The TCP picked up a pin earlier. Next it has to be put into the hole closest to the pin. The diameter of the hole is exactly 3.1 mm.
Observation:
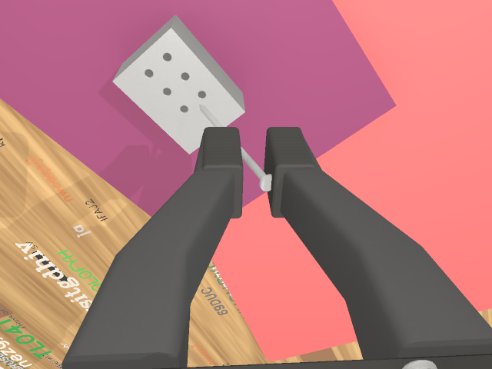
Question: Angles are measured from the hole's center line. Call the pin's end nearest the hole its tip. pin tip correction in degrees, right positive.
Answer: 21.6
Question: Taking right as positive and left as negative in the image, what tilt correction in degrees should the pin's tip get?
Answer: 21.6°
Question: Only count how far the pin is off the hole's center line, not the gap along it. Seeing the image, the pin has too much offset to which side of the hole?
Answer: The left
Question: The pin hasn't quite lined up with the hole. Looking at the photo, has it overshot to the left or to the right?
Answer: It has overshot to the left.
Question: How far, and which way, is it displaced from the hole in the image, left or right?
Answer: 0.7 mm left
